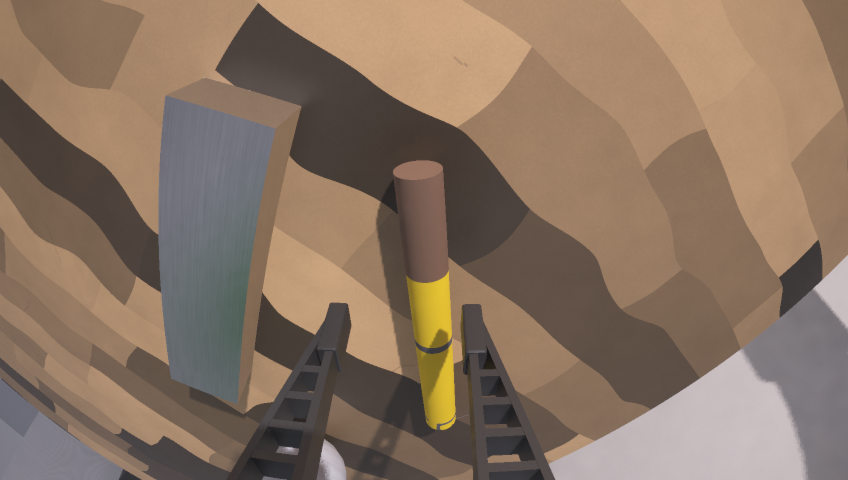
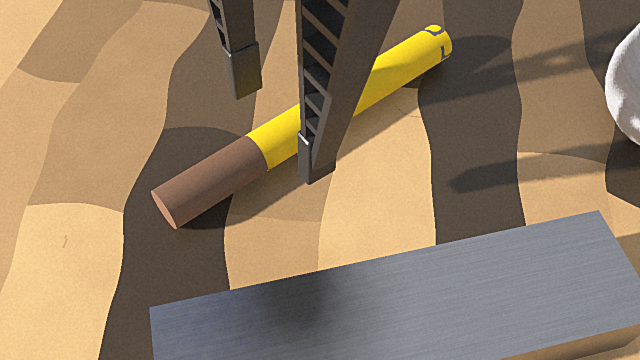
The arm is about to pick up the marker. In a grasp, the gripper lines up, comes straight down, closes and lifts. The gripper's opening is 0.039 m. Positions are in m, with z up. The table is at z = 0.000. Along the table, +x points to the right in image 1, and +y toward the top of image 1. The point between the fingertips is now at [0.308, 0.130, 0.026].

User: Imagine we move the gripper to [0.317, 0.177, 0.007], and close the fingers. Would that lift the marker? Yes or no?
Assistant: Yes

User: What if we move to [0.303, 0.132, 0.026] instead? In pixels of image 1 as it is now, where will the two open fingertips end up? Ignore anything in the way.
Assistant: [336, 310] and [447, 311]
